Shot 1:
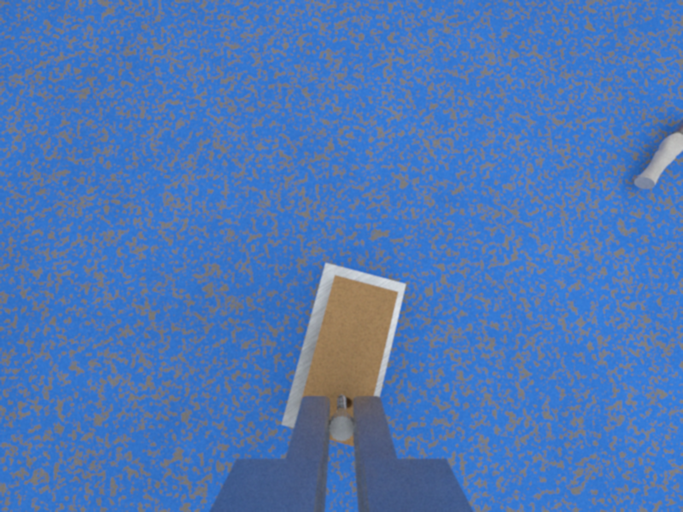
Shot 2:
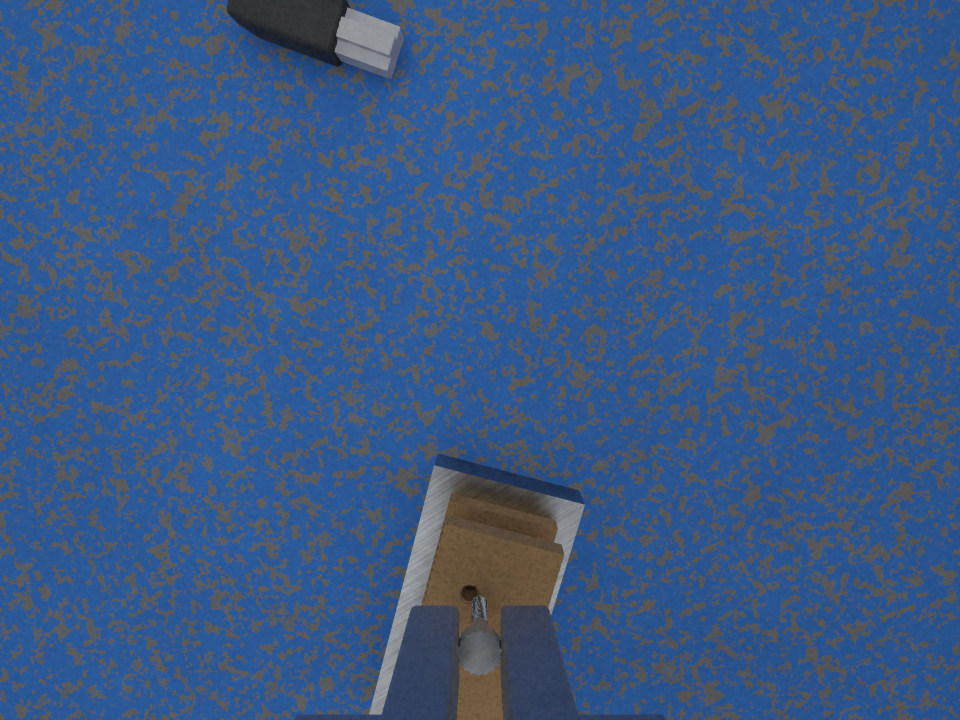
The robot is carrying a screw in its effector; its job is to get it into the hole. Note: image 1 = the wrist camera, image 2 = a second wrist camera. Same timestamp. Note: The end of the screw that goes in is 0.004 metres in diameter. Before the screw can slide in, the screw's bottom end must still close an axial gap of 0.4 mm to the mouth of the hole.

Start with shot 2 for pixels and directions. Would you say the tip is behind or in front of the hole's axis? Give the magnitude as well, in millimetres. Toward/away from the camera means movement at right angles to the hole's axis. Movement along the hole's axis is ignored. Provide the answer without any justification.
Behind, 1.9 mm

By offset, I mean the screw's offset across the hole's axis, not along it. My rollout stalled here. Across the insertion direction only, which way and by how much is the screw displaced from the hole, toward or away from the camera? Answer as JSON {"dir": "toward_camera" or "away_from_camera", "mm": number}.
{"dir": "away_from_camera", "mm": 1.9}

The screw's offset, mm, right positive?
2.7 mm

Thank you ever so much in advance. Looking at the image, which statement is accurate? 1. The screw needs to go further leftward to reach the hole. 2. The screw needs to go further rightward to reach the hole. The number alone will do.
1

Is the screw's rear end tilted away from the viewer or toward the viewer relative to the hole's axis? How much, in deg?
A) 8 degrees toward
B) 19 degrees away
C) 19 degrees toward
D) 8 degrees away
A

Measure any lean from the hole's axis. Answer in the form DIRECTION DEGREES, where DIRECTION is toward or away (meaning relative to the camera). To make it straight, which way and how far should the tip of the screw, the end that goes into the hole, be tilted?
toward 8

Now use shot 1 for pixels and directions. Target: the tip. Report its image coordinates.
(341, 398)

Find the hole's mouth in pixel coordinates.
(347, 403)

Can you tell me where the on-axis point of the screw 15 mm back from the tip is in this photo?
(341, 414)

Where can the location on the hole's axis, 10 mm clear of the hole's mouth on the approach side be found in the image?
(348, 410)

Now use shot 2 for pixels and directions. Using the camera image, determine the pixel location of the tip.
(479, 602)

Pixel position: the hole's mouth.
(469, 594)

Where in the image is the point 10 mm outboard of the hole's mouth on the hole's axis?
(467, 617)

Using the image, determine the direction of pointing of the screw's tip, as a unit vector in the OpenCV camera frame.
[0.00, 0.00, 1.00]

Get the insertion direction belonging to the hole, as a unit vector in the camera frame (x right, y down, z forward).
[0.03, -0.14, 0.99]

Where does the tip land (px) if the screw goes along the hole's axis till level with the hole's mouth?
(479, 601)

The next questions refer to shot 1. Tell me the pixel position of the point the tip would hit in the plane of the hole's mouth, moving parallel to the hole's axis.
(341, 398)

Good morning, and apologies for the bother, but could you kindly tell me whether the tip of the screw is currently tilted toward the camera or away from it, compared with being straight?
Toward

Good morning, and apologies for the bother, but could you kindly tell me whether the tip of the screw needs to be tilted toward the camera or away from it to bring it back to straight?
Away

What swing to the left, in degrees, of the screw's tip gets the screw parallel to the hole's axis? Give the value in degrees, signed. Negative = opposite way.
+2

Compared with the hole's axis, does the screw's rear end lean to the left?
Yes
